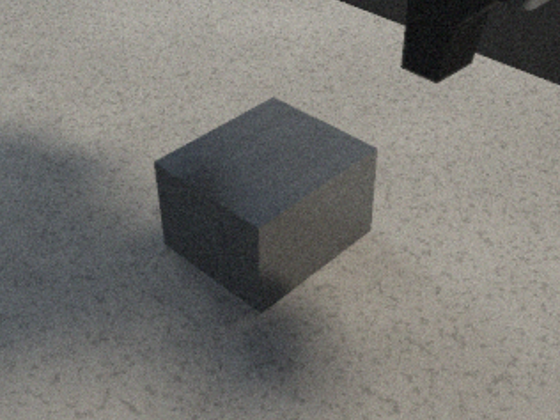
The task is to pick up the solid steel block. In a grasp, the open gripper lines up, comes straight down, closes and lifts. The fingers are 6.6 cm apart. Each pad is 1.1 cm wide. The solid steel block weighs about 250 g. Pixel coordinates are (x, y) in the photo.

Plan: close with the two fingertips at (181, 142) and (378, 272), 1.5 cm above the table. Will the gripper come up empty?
No.
